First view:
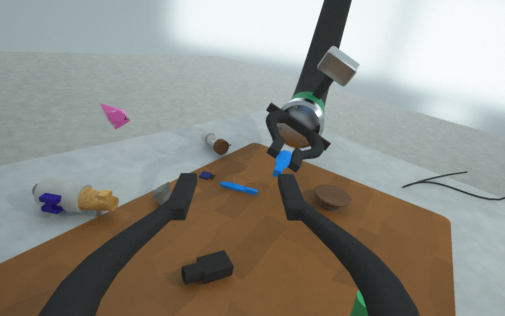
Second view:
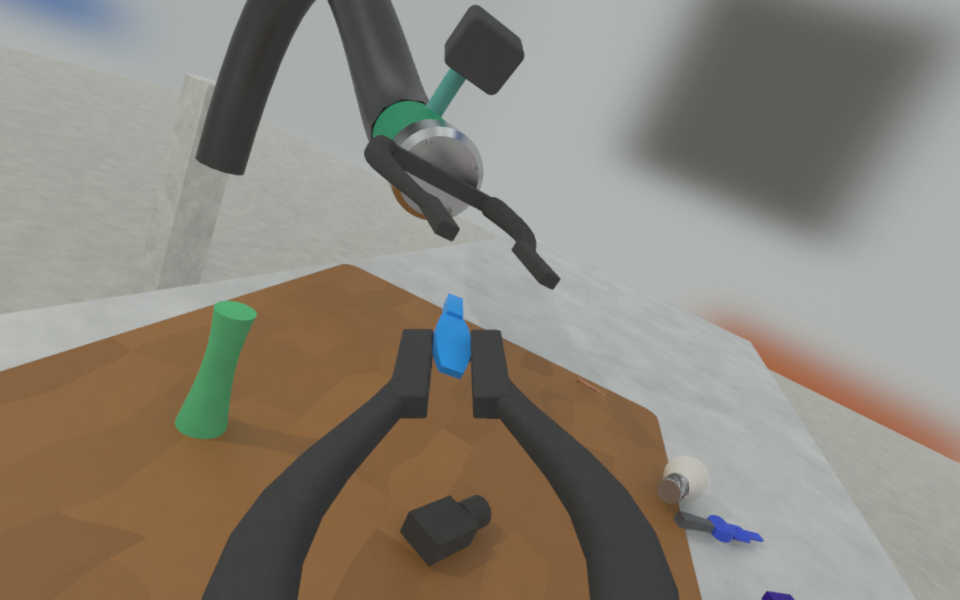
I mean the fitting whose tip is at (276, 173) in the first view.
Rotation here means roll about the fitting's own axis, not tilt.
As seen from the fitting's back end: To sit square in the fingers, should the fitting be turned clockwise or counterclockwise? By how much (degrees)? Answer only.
Counterclockwise, 22°
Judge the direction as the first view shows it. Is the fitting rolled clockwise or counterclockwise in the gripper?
Counterclockwise
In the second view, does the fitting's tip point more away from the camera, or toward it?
Away
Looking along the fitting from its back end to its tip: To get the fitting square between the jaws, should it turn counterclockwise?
Yes
